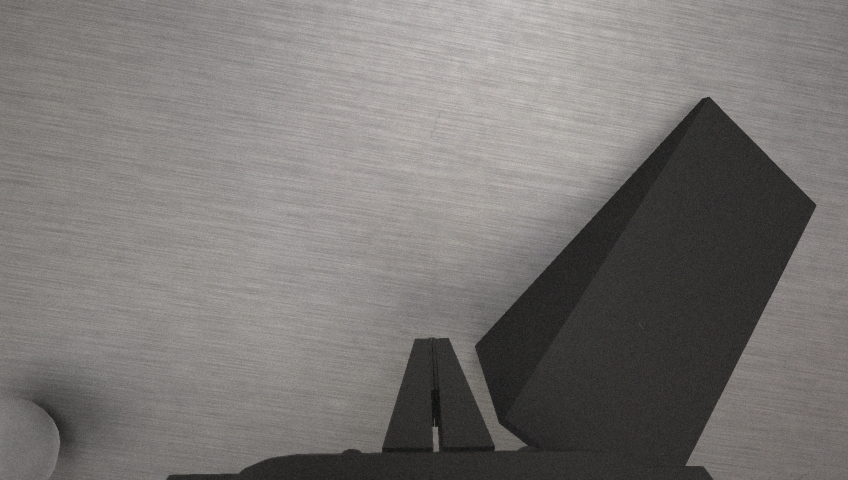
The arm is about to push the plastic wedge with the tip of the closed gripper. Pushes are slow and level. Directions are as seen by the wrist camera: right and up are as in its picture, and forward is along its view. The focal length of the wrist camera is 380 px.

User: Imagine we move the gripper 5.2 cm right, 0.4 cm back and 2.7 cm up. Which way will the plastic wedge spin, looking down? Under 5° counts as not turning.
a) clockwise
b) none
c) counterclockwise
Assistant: a

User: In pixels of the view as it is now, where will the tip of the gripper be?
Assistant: (597, 272)

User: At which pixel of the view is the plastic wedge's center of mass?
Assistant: (625, 327)

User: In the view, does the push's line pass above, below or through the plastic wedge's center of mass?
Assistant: Above it
